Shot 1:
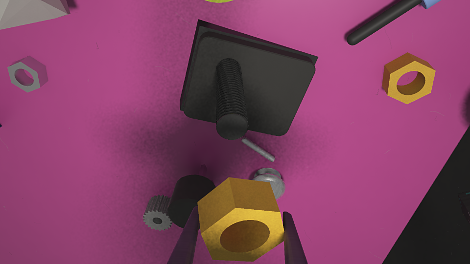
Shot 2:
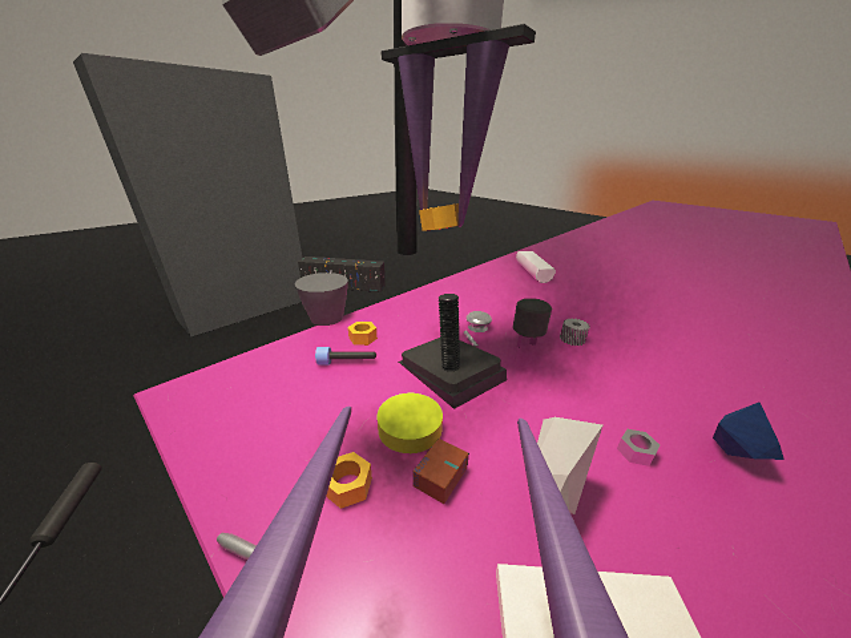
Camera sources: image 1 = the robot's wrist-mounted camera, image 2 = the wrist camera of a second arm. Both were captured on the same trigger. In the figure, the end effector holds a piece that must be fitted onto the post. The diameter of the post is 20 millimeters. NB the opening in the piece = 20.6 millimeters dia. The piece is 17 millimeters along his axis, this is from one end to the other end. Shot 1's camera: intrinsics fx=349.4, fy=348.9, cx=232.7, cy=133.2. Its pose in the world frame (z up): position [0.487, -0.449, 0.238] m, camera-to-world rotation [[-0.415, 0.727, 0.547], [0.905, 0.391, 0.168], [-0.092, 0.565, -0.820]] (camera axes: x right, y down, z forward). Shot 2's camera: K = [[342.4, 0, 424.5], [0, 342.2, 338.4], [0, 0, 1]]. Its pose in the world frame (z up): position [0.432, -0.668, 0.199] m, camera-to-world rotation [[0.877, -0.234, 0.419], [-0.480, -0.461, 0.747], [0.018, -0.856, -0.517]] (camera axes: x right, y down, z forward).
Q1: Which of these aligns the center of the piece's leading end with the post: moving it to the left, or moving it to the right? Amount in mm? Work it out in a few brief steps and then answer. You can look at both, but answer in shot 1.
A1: Leading end at (237, 205), post at (232, 127)
Gap along the axis ≈ 64.0 mm
Pushed straight on, it lands at (232, 123)
Its miss has a component of 0.5 px to the right
Scale that way ≈ 1.69 px/mm
Offset = 0.5 / 1.69 = 0.3 mm
Final answer: 0.3 mm left
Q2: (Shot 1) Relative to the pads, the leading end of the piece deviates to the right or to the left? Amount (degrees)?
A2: 13° left
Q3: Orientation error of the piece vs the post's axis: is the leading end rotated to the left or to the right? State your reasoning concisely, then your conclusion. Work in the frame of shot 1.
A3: Leading end at (237, 205)
10 mm back along its center line: (241, 223)
If it were straight, that would be at (239, 223)
The difference has a component of 2.9 px to the right
At about 2.38 px/mm, that's 2.9 / 2.38 = 1.2 mm
Its rear end leans asin(1.2 / 10) = 7° that way, so its leading end points to the left
Final answer: Left
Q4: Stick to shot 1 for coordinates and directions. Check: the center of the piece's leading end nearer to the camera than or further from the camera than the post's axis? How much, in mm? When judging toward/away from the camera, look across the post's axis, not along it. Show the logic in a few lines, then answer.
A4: Shot 1: leading end at (237, 205), post at (232, 127)
Shot 2: leading end at (443, 227), post at (448, 296)
Let g be the gap along the axis, d the offset away from shot 1's camera, and s the offset to the right in shot 1
s ≈ 0.3 mm
In shot 1 it looks 34.6 mm out along the axis: 0.58 g + 0.81 d = 34.6
In shot 2 it looks 60.0 mm out along the axis: 0.95 g + 0.26 d + 0.16 s = 60.0
Solving: g = 63.9 mm, d = -3.1 mm
Final answer: 3.1 mm nearer
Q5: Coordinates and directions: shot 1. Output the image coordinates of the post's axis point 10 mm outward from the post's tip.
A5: (232, 138)
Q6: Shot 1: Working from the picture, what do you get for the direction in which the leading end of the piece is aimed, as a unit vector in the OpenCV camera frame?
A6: [-0.16, -0.58, 0.80]
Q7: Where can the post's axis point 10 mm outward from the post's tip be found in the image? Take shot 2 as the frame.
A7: (447, 286)
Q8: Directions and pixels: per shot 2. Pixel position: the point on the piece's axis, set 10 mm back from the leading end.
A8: (441, 215)
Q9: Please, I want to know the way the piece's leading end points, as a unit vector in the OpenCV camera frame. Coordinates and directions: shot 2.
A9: [0.16, 0.92, 0.35]
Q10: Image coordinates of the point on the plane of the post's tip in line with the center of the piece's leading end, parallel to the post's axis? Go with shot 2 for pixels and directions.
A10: (446, 297)
